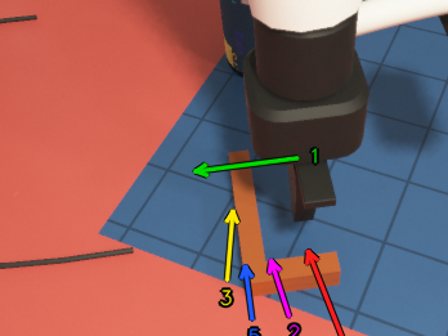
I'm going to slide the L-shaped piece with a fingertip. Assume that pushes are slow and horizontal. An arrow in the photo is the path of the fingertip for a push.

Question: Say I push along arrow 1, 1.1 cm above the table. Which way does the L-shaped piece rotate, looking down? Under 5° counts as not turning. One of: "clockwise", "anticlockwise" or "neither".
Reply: anticlockwise
